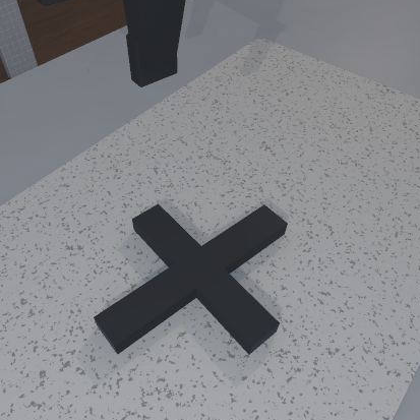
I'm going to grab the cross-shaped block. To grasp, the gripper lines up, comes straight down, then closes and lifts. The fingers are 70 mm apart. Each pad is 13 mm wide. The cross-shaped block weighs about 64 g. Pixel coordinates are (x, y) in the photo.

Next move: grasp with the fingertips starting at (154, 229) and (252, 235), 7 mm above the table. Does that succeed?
No.
